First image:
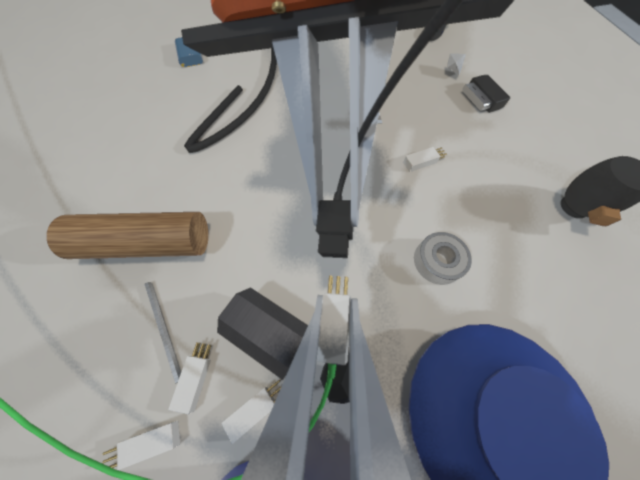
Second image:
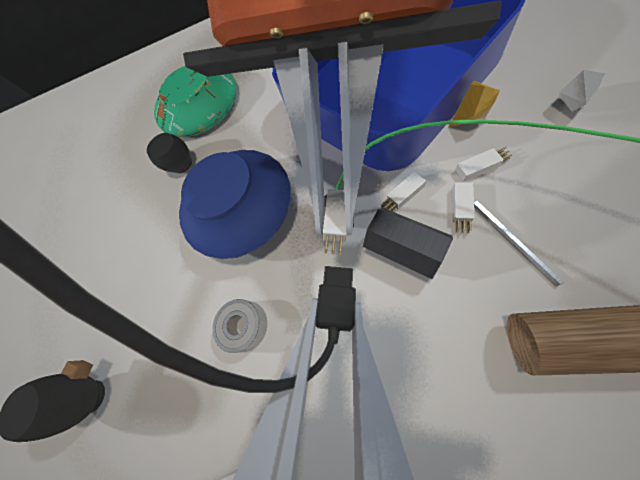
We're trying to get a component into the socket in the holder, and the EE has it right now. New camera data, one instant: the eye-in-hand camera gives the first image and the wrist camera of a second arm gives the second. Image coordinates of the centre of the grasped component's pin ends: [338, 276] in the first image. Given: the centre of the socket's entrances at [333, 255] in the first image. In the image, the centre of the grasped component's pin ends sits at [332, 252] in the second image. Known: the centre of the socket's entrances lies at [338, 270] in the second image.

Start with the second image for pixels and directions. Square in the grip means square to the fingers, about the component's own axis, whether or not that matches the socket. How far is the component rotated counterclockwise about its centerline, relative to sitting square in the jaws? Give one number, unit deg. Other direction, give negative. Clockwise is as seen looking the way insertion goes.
11
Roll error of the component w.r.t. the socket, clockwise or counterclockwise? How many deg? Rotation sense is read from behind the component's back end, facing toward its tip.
0 deg
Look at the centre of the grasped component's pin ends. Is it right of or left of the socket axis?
left
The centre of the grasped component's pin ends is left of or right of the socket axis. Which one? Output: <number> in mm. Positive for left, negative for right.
3.3
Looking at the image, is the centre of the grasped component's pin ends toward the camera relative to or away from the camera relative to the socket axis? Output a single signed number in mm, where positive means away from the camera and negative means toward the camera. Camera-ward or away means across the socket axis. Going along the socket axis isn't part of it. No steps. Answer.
0.5
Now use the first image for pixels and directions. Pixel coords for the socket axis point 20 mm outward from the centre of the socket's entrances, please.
[329, 300]
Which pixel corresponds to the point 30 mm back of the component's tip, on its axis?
[333, 348]
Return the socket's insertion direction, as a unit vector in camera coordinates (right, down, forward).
[0.09, -0.96, 0.27]
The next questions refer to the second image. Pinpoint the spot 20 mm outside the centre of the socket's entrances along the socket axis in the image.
[341, 232]
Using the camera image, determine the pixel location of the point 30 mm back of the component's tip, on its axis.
[337, 201]
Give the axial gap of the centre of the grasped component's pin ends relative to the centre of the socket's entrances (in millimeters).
9.2 mm
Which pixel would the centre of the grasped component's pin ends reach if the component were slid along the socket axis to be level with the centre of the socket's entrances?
[331, 270]
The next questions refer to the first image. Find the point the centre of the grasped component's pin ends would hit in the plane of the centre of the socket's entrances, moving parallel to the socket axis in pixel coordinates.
[340, 256]
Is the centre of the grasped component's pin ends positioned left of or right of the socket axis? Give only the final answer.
right
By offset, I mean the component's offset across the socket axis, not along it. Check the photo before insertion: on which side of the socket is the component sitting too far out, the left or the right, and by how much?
The right, 3.3 mm
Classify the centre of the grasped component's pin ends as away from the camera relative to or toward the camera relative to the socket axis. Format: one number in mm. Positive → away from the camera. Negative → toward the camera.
-0.1
